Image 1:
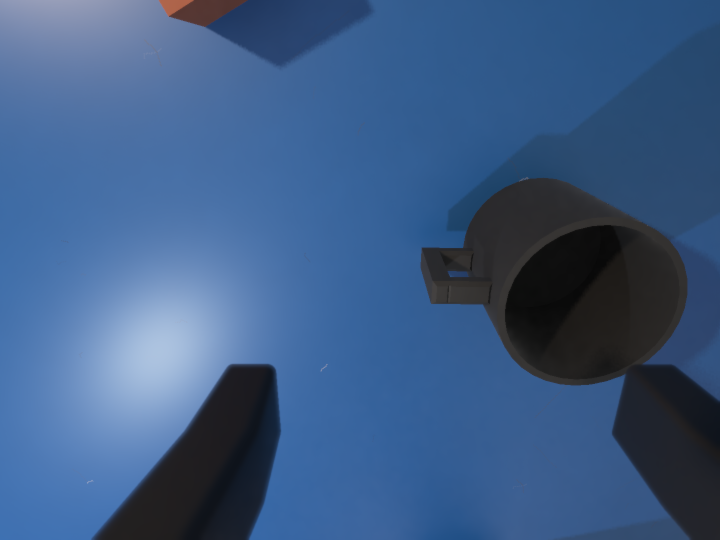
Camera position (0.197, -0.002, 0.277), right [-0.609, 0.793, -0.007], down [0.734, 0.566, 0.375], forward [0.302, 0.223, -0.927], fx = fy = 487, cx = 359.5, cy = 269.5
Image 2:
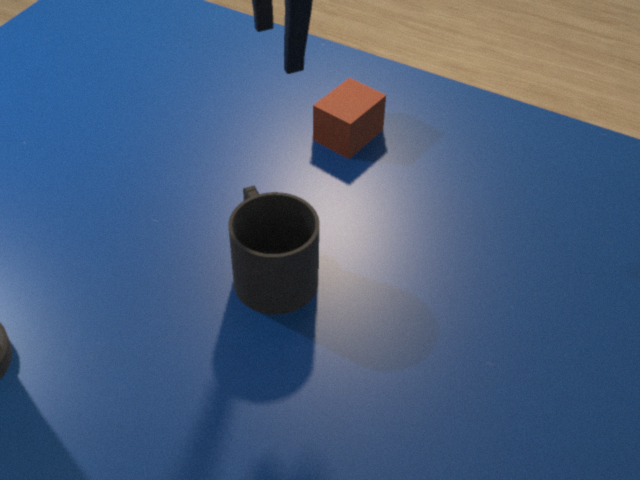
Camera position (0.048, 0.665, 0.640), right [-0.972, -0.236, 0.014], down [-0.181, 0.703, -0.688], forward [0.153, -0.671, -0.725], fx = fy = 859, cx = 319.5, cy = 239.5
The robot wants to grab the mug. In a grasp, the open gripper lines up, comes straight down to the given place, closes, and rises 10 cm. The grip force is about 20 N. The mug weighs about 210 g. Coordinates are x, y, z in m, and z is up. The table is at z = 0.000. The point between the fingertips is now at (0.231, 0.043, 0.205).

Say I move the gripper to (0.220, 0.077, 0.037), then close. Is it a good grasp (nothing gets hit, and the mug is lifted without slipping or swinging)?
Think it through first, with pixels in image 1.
Open fingertips: (399, 214) and (519, 214)
Their height above the table: 0.037 m
Way in: a finger hits the mug at (551, 232).
Answer: No

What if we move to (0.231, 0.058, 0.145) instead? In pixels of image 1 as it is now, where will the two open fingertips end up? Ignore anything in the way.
(351, 302) and (555, 302)

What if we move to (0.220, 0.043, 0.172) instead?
(326, 286) and (587, 286)
